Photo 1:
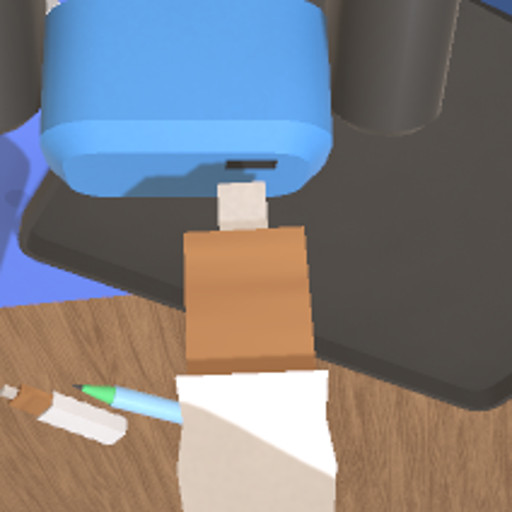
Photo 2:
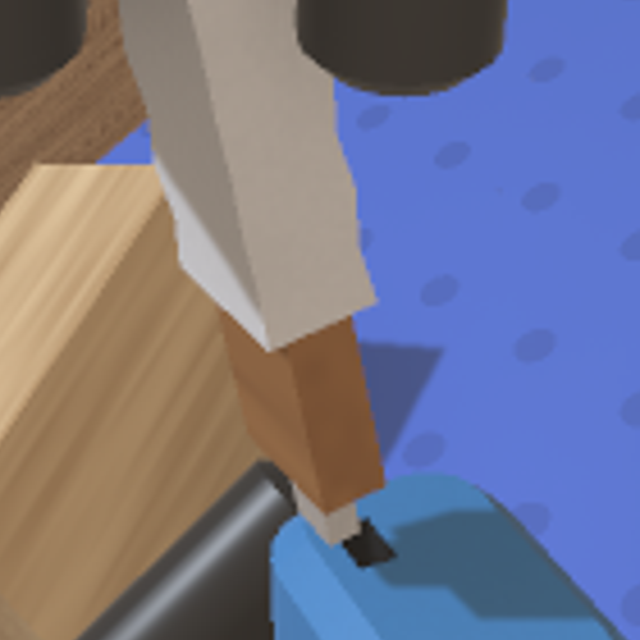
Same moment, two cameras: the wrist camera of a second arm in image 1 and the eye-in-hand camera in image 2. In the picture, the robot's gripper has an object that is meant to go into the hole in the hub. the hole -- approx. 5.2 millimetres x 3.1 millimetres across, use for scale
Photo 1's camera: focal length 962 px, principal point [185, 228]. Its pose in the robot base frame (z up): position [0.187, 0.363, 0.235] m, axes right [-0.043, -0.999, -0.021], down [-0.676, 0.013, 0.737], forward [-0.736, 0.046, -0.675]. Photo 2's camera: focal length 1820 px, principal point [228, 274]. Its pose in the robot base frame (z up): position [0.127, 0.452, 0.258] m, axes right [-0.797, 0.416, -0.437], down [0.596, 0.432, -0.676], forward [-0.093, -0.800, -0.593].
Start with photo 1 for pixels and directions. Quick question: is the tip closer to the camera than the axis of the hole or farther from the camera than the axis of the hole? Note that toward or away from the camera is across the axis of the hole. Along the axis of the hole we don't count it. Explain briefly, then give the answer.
Photo 1: tip at [241, 188], hole at [251, 164]
Photo 2: tip at [329, 523], hole at [363, 542]
Let g be the gap along the axis, d the offset away from photo 1's camera, and s the offset to the right in photo 1
s ≈ -1.0 mm
In photo 1 it looks 2.3 mm out along the axis: 0.94 g + 0.35 d = 2.3
In photo 2 it looks -2.3 mm across the axis (right is positive): 0.87 d - 0.49 s = -2.3
Solving: g = 3.6 mm, d = -3.2 mm
Final answer: closer
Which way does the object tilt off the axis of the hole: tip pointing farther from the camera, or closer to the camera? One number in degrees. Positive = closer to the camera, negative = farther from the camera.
-9
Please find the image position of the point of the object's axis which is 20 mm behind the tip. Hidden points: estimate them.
[252, 387]
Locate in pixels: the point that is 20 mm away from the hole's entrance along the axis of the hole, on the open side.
[255, 361]
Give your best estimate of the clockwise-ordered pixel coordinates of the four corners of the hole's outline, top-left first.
[226, 159], [278, 159], [275, 170], [224, 170]
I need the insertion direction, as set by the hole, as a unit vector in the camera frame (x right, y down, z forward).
[0.00, -0.96, 0.28]
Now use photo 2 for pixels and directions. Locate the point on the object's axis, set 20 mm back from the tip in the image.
[275, 282]
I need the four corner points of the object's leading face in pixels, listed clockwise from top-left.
[299, 514], [329, 499], [361, 532], [330, 547]
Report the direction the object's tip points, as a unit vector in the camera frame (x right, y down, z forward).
[0.20, 0.83, 0.52]
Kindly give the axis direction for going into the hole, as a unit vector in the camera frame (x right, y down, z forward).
[0.04, 0.87, 0.49]
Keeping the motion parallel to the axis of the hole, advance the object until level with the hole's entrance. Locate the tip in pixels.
[330, 564]
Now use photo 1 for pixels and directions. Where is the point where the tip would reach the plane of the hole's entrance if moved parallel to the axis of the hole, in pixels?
[240, 153]
